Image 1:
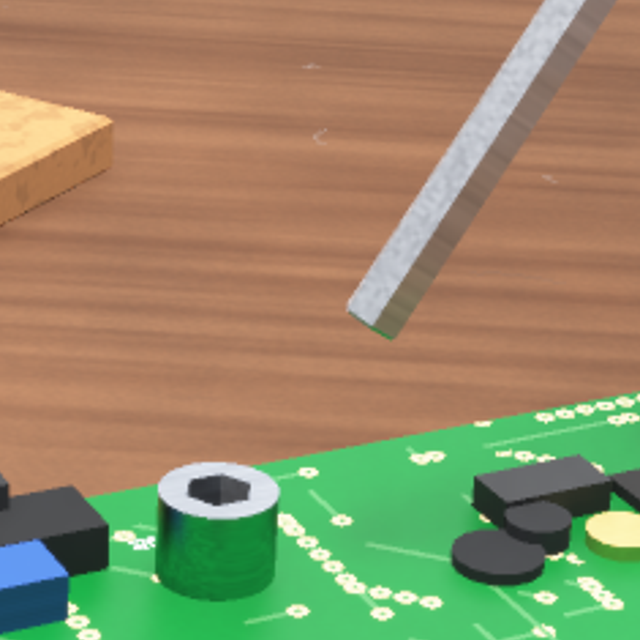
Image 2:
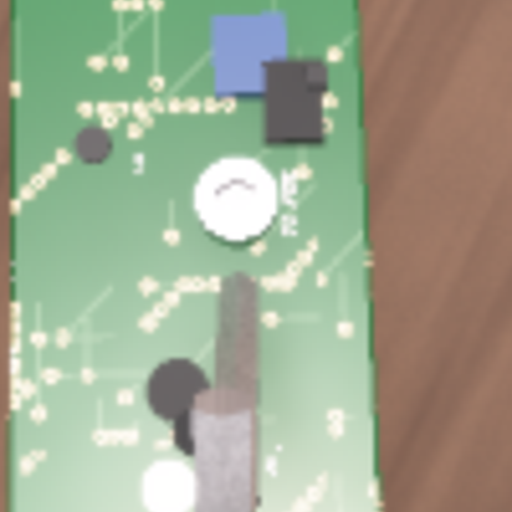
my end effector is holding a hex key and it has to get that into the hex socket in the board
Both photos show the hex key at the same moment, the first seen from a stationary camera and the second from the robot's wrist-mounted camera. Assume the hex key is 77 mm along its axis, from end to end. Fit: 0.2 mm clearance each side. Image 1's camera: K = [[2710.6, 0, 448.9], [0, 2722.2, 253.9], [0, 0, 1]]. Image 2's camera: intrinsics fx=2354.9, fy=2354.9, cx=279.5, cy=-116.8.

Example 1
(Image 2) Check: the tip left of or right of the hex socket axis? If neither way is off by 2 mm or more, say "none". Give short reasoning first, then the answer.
Tip at (239,290), hex socket at (236,198)
Gap along the axis ≈ 11.7 mm
Pushed straight in, it lands at (241,305)
Its miss has a component of 5.1 px right
Scale that way ≈ 8.64 px/mm
Offset = 5.1 / 8.64 = 0.6 mm
Answer: none

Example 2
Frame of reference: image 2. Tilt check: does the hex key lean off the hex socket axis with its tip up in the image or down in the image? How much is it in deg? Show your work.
Tip at (239,290)
30 mm back along its center line: (234,423)
If it were straight, that would be at (234,245)
The difference has a component of 172.2 px down in the image
At about 10.31 px/mm, that's 172.2 / 10.31 = 16.7 mm
Its back end leans asin(16.7 / 30) = 34° that way, so its tip points up in the image
Answer: 34° up

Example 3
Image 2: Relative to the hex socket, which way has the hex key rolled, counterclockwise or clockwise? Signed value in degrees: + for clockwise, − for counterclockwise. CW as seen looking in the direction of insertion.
2

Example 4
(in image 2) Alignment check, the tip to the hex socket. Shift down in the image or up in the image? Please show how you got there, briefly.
Tip at (239,290), hex socket at (236,198)
Gap along the axis ≈ 11.7 mm
Pushed straight in, it lands at (241,305)
Its miss has a component of 106.8 px down in the image
Scale that way ≈ 8.63 px/mm
Offset = 106.8 / 8.63 = 12.4 mm
Answer: up
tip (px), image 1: (368,325)
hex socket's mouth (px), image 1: (218,489)
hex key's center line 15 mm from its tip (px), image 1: (475,161)
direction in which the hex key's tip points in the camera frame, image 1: [-0.55, 0.83, 0.05]
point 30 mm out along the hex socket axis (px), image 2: (231,145)
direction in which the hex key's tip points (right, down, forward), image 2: [0.00, -0.27, 0.96]
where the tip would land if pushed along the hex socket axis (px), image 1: (359,461)
